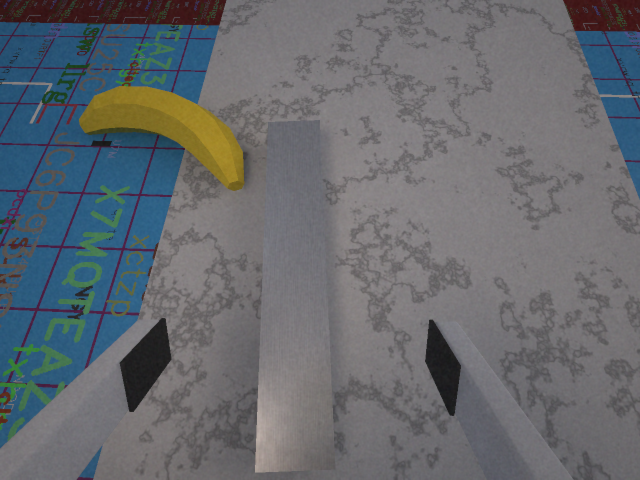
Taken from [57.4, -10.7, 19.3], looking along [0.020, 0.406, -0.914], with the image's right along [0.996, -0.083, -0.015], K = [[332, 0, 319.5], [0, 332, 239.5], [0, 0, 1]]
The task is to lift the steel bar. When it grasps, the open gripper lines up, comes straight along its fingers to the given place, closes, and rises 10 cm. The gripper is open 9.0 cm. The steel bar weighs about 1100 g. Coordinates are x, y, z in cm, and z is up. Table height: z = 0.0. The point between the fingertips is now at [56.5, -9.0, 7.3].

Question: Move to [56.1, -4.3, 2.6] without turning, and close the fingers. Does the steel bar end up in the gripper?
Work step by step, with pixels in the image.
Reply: Open fingertips: [208, 260] and [376, 260]
Their height above the table: 2.6 cm
Way in: clear.
The fingers overlap it by 0.1 cm from their tips.
They meet a corner or a slope.
That's too steep for friction to hold.
Answer: No.

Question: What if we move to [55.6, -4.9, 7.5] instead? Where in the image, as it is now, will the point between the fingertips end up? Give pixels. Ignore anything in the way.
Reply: [268, 231]

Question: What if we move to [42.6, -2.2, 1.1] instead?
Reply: [64, 254]

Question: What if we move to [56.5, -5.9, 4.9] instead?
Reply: [297, 275]

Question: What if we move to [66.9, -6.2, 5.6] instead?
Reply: [533, 255]
